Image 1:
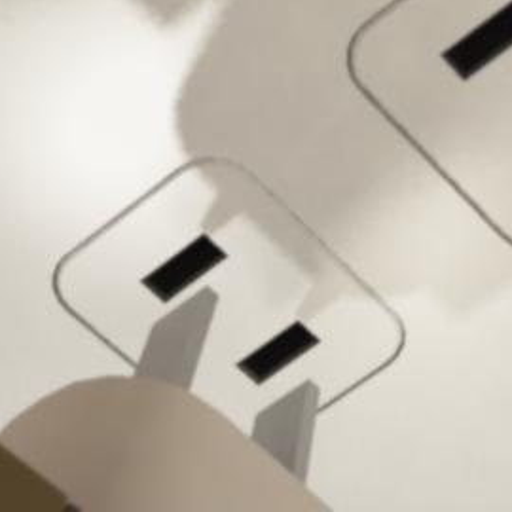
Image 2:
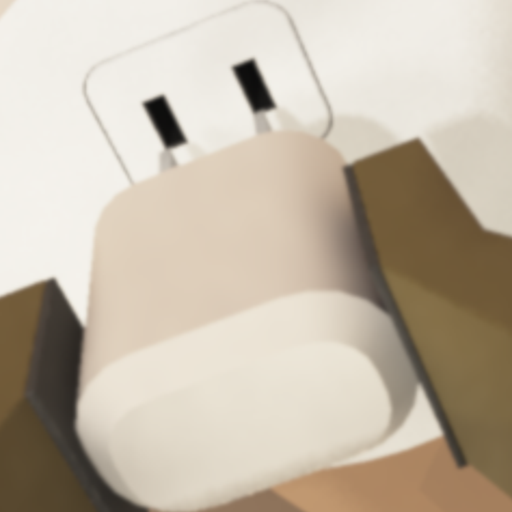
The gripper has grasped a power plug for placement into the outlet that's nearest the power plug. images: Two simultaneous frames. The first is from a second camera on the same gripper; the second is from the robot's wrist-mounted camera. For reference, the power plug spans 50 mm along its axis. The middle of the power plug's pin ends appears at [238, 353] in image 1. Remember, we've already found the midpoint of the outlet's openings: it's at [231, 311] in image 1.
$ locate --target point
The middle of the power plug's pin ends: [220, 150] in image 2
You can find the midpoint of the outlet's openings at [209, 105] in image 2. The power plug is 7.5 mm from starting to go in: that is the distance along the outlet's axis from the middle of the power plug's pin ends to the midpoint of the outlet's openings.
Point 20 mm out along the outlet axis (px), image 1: [185, 491]
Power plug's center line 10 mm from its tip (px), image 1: [213, 447]
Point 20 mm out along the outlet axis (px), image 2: [215, 185]
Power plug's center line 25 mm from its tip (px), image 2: [232, 262]
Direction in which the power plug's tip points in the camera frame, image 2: [-0.03, -0.41, 0.91]
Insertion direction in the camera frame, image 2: [-0.03, -0.43, 0.90]
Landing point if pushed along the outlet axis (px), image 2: [218, 121]
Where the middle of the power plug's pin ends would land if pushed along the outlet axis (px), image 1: [252, 295]

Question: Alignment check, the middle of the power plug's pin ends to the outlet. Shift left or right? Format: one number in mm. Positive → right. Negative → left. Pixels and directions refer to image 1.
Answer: -1.5

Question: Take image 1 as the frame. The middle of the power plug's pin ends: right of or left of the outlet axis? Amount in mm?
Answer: Right, 1.5 mm

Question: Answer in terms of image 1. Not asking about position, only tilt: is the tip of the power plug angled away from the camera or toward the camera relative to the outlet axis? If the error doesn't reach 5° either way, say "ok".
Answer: ok

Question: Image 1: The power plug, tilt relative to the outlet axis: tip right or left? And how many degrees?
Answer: Right, 1°

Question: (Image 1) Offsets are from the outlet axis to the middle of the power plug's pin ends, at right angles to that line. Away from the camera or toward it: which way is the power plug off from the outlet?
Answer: toward
